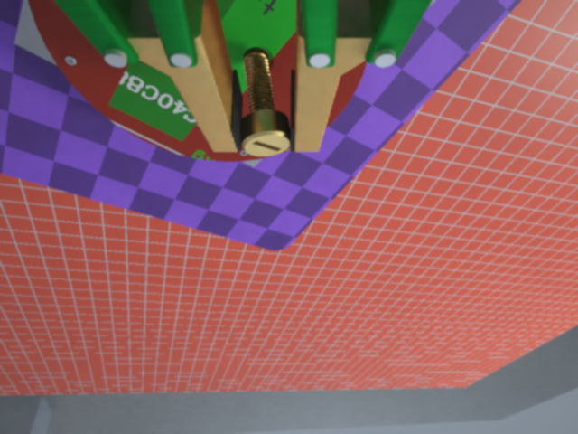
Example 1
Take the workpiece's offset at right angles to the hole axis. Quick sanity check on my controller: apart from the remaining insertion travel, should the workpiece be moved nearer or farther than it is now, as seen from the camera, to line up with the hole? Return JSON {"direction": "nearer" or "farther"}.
{"direction": "farther"}
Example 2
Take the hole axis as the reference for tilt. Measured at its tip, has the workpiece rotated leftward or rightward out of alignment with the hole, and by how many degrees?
Leftward, 10.7°
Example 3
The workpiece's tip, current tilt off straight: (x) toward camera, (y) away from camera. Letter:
x
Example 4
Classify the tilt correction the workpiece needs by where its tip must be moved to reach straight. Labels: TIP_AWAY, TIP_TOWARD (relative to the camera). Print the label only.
TIP_AWAY
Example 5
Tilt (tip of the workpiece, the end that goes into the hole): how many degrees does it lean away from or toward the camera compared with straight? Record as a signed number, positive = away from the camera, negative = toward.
-16.7°
